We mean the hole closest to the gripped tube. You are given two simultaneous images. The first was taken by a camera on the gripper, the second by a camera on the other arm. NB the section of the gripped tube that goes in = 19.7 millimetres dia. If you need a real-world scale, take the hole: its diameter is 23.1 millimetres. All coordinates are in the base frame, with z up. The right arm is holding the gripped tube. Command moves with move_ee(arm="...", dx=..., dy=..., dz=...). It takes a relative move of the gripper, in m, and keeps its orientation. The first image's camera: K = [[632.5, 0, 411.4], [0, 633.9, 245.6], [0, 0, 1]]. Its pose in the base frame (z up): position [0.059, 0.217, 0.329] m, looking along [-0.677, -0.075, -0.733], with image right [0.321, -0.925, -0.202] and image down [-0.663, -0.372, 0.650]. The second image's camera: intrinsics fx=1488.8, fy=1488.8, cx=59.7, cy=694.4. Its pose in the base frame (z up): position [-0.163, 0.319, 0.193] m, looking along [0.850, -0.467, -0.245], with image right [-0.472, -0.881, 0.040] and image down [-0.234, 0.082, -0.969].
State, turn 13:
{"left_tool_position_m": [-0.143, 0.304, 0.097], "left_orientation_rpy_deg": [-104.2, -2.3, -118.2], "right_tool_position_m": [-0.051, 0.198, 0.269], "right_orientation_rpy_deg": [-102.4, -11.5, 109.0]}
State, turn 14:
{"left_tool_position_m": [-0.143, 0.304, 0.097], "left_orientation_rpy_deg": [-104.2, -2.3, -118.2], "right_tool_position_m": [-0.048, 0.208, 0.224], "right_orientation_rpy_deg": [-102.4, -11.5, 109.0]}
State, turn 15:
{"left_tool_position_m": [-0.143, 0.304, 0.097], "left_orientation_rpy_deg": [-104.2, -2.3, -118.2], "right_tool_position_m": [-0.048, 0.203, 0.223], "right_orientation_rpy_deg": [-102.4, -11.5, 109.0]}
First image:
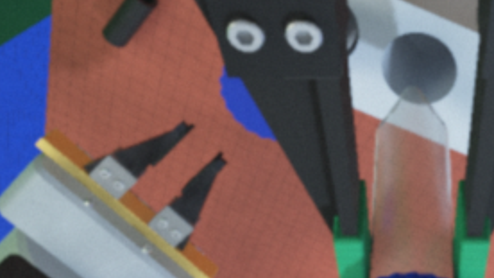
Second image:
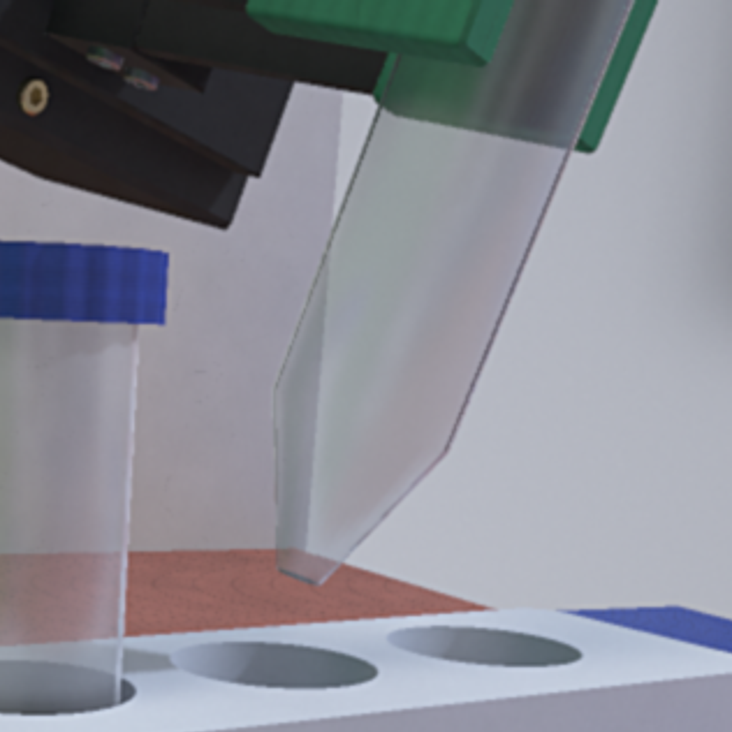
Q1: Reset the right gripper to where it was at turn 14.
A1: move_ee(arm="right", dx=0.000, dy=0.005, dz=0.001)
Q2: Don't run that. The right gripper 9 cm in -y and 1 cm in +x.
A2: move_ee(arm="right", dx=0.010, dy=-0.090, dz=0.000)
